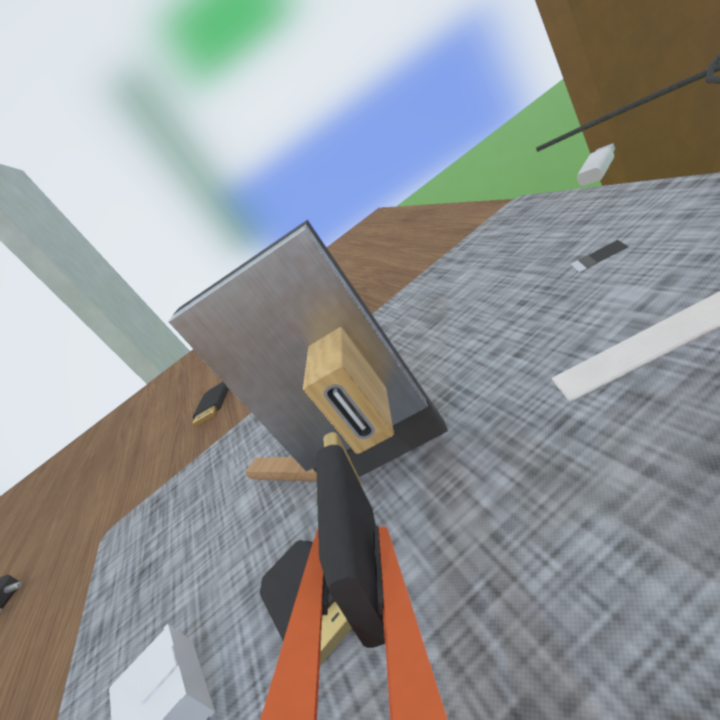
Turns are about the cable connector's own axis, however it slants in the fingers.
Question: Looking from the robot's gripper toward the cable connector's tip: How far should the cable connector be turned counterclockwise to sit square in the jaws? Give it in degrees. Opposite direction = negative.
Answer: -21
